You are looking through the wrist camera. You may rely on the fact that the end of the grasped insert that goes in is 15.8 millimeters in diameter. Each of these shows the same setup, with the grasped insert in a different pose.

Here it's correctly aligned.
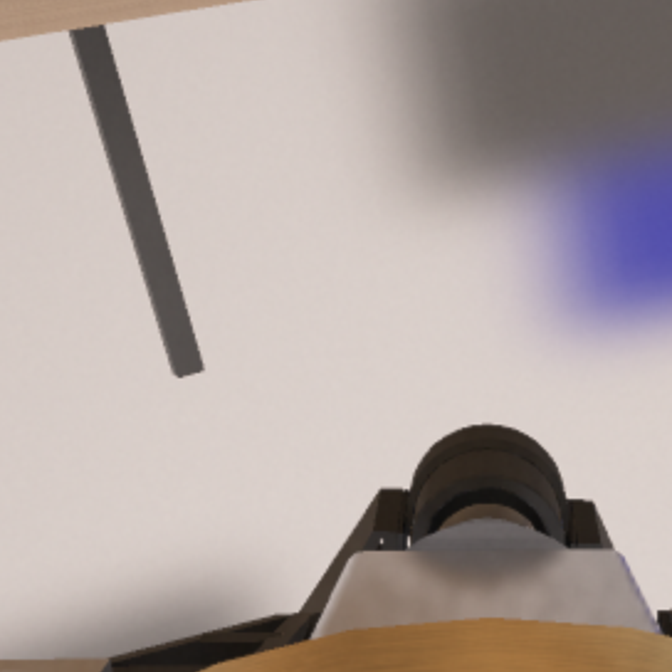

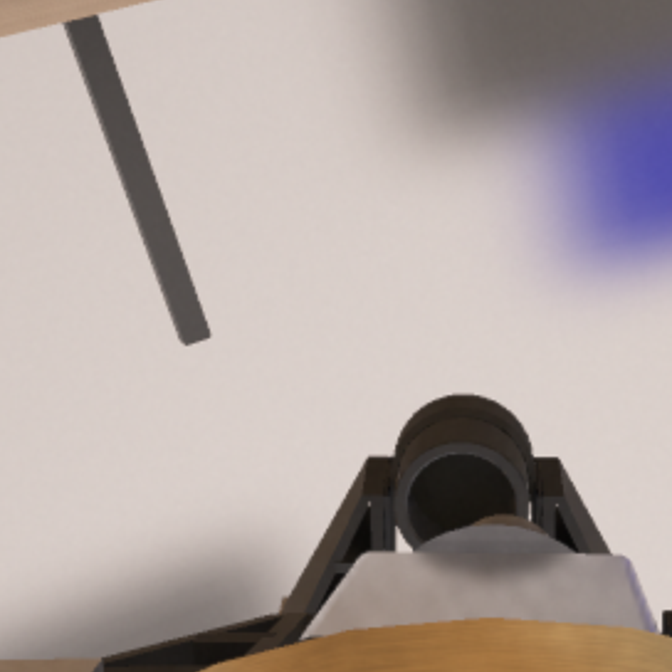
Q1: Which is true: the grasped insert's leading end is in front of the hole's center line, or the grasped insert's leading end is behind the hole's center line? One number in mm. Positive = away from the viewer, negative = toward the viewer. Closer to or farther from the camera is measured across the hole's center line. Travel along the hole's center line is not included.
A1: -0.4
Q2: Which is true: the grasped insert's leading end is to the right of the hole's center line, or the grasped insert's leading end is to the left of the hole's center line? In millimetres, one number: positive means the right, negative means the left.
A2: 6.7
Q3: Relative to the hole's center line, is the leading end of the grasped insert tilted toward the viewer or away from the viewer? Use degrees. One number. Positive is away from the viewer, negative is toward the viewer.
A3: 5
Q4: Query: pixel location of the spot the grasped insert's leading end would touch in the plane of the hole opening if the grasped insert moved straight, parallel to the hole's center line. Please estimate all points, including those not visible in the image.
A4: x=501, y=504
